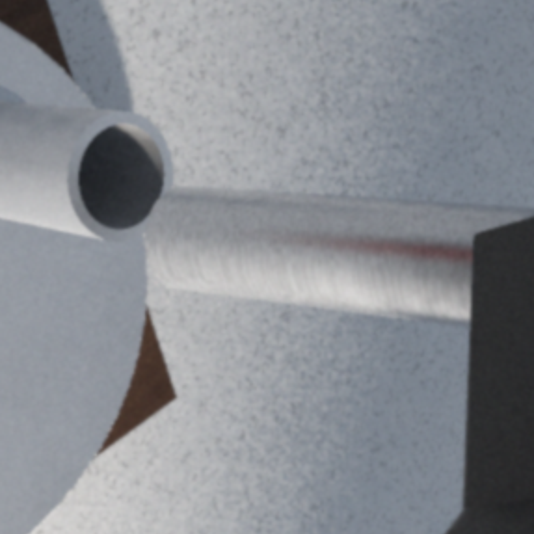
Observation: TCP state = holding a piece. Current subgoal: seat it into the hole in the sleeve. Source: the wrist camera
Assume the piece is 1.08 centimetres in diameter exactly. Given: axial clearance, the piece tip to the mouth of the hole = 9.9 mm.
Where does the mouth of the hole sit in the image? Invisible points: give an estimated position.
[122, 177]
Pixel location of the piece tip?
[182, 237]
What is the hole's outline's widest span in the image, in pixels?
106 px
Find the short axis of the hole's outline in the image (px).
85 px
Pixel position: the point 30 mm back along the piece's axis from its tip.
[431, 261]
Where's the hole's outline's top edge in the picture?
[131, 124]
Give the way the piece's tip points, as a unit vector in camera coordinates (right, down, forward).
[-0.83, -0.09, 0.55]
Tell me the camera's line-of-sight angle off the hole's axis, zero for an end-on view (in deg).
38°
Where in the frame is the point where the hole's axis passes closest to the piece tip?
[182, 186]
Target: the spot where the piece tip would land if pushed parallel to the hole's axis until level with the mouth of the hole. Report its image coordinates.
[122, 225]
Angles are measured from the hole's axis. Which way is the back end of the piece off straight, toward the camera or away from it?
Away from the camera, by 6°.
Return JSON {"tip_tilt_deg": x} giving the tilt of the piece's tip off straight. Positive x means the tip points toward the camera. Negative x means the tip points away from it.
{"tip_tilt_deg": 6}
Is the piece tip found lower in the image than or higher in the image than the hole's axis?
Lower
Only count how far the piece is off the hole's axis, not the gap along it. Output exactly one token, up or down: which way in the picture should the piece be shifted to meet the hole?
up
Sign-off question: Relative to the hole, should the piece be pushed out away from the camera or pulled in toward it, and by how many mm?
In toward the camera, 1.1 mm
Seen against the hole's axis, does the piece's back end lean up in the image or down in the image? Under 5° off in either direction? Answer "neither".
neither
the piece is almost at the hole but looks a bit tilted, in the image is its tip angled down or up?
its tip is angled down.
